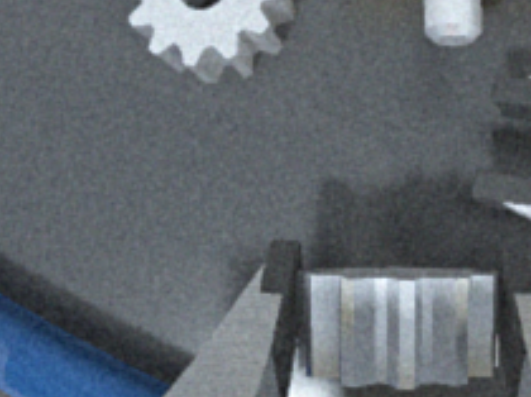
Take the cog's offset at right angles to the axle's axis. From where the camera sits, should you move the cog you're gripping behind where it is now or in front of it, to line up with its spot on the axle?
In front
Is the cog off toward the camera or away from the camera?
away from the camera
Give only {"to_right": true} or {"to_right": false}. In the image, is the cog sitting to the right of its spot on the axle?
{"to_right": false}
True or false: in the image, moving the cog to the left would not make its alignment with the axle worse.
False
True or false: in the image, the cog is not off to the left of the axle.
False
